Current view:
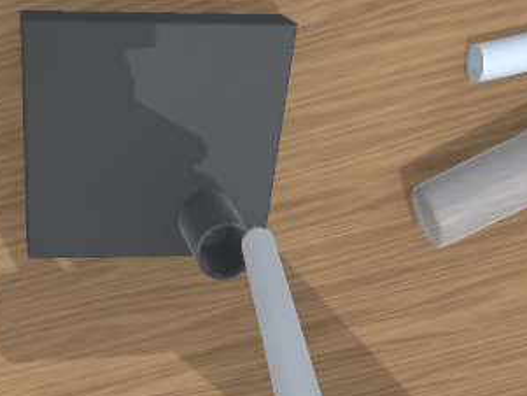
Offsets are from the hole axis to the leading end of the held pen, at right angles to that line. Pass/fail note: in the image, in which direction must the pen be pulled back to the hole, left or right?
Left

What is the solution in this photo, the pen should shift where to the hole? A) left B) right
A

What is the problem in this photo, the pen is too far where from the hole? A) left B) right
B

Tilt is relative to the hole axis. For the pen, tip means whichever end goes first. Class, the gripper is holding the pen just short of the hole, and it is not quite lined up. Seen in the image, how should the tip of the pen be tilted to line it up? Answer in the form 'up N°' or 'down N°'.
down 2°

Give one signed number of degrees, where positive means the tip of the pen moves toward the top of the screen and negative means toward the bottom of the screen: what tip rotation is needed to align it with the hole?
-2

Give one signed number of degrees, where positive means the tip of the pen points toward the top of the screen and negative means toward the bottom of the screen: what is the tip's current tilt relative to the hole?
2

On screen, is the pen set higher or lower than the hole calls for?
higher

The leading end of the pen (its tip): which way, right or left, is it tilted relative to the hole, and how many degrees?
Right, 8°

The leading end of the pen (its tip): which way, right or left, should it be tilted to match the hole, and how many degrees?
Left, 8°

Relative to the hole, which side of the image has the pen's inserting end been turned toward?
Right
